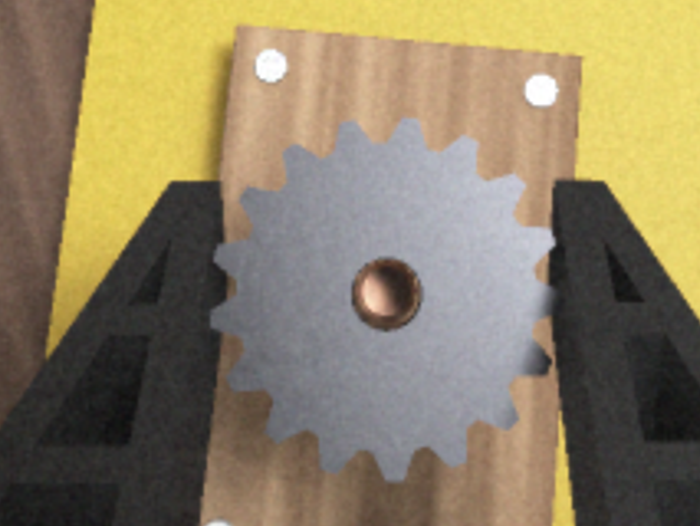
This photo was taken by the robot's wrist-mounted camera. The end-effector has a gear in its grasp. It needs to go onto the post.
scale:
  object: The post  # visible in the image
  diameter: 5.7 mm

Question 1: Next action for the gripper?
It's lined up and straight, so guide it straight on.
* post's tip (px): [386, 291]
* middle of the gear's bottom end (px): [386, 293]
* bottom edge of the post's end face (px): [386, 315]
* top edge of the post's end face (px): [387, 266]
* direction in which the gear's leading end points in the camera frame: [-0.02, 0.23, 0.97]
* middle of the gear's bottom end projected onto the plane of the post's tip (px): [386, 292]
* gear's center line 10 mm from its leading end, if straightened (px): [386, 294]
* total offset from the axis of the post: 0.2 mm
